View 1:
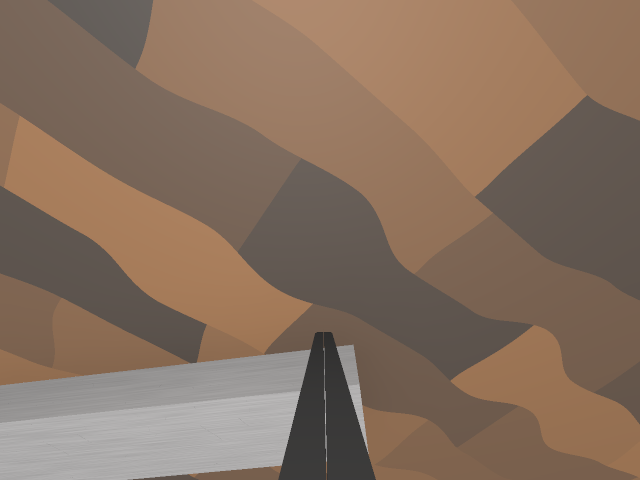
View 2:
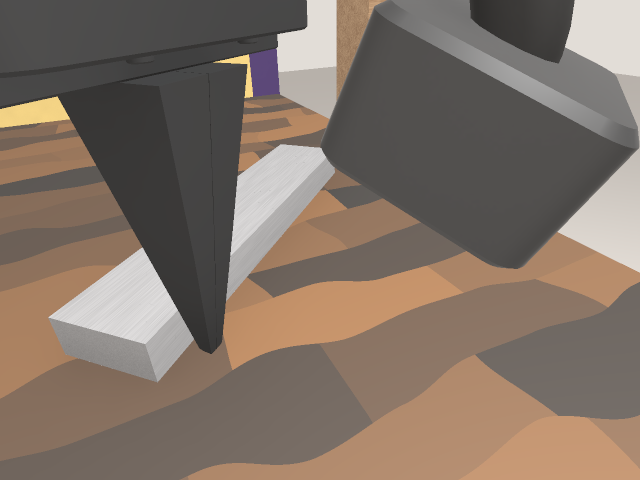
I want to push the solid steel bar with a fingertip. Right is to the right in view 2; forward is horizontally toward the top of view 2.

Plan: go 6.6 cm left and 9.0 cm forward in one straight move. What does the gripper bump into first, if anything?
The solid steel bar
